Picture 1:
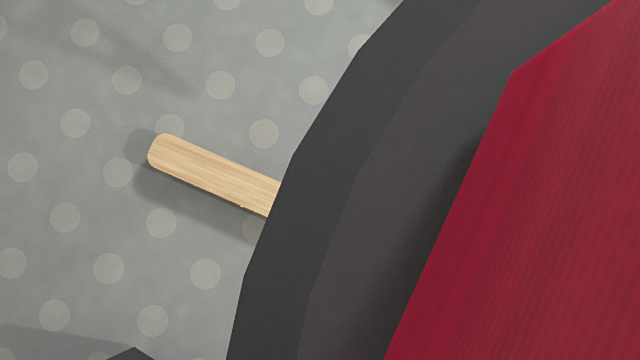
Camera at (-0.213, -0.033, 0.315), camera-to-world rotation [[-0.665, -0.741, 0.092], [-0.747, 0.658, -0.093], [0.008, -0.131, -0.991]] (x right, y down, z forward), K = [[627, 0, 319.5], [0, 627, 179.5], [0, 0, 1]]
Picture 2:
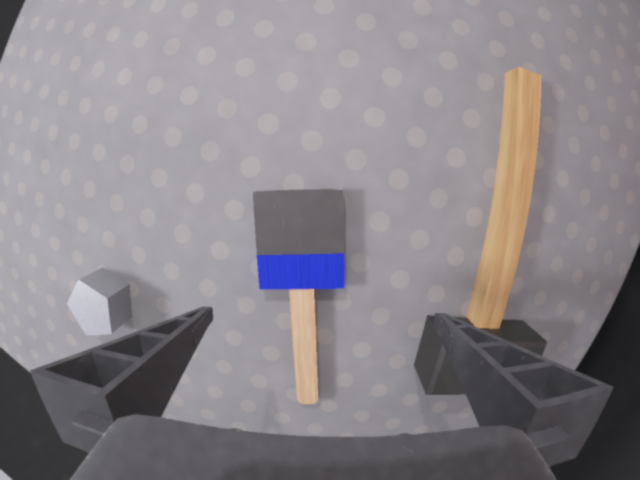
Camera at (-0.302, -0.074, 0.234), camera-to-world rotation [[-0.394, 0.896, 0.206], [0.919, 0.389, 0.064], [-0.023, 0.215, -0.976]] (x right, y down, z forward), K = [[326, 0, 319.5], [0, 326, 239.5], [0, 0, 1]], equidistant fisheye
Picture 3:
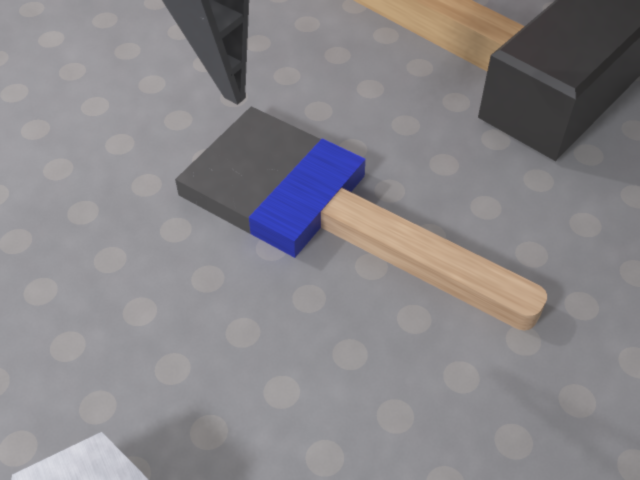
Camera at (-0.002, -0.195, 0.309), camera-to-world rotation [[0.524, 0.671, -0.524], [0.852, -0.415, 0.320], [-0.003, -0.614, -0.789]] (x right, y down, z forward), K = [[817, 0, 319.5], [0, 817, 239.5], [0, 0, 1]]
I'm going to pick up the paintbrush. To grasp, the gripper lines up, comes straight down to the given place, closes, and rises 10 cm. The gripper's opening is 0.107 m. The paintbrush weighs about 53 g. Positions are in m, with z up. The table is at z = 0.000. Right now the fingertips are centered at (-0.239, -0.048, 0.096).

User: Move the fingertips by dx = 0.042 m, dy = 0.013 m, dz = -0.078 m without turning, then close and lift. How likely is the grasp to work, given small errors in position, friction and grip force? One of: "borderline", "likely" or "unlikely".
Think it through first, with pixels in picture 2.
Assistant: Open fingertips: (248, 321) and (390, 325)
Their height above the table: 0.018 m
Way in: clear.
Between the pads: nothing. They close 0.006 m short of it.
Answer: unlikely

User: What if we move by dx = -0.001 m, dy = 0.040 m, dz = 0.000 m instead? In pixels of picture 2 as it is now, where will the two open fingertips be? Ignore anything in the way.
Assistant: (290, 343) and (494, 339)

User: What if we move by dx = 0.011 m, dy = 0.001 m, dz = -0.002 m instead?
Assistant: (210, 329) and (423, 336)

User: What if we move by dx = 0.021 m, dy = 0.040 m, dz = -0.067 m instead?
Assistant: (289, 319) and (438, 320)

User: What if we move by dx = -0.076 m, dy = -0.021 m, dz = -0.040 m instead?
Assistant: (246, 149) and (439, 156)

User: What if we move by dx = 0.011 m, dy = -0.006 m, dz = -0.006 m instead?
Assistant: (201, 320) and (410, 327)

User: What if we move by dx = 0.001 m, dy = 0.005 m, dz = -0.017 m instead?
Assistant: (231, 304) and (431, 309)

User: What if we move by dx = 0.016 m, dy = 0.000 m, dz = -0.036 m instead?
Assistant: (225, 309) and (403, 315)

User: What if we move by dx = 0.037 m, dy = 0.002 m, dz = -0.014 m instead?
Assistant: (207, 356) and (396, 364)
